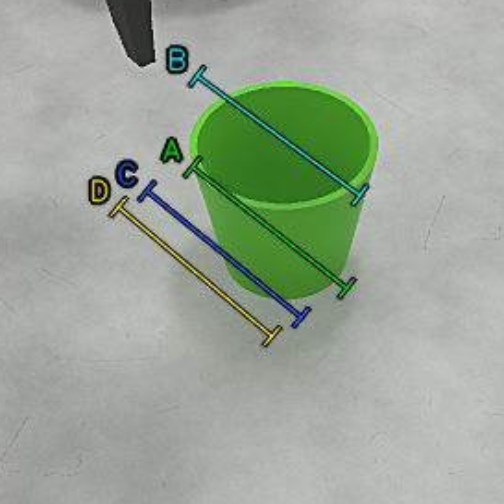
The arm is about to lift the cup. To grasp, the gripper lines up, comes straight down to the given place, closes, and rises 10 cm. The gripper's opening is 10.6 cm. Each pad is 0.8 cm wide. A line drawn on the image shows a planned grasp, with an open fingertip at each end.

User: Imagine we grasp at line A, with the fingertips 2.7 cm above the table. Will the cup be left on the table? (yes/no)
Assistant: no
